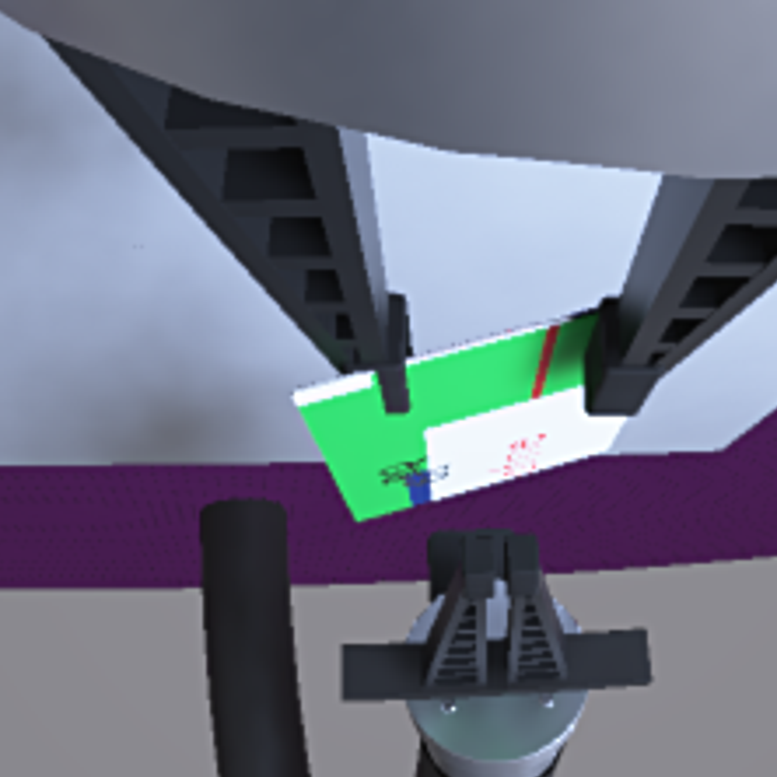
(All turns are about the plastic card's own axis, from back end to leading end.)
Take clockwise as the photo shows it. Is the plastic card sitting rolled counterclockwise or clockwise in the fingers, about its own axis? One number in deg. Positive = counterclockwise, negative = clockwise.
17
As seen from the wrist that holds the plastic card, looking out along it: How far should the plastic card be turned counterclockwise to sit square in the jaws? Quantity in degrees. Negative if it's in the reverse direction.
-17
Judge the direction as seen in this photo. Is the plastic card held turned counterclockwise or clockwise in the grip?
Counterclockwise
